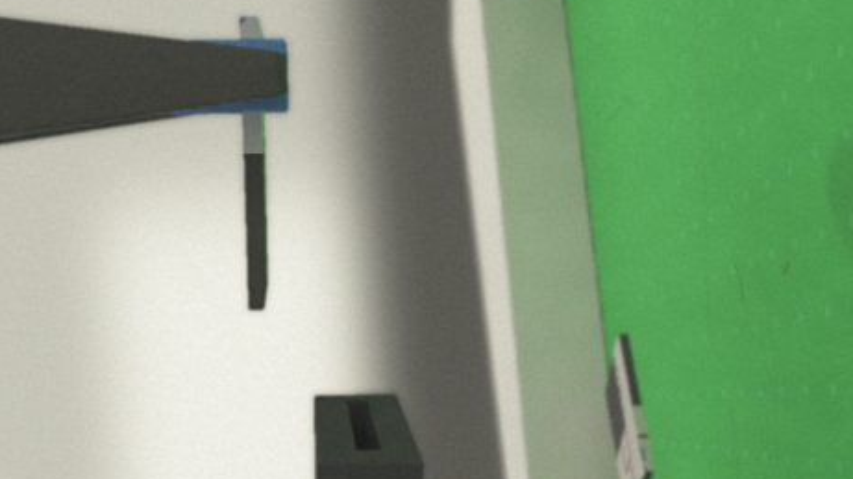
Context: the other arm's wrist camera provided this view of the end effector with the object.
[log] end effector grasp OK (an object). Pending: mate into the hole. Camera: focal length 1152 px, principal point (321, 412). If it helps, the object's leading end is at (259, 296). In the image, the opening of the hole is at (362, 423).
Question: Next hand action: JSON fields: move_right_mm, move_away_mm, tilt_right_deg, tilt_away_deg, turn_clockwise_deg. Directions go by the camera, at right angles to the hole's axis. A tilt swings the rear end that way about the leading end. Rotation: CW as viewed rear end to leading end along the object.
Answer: {"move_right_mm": 12.7, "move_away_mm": -1.0, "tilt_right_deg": 0, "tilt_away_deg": 0, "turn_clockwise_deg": 0}
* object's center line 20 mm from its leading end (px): (254, 129)
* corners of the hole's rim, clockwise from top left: (346, 400), (367, 400), (381, 449), (356, 450)
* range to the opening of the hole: 14.6 cm
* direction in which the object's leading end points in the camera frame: [0.01, 0.97, 0.24]
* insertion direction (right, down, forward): [0.01, 0.97, 0.24]
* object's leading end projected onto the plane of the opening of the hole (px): (261, 422)
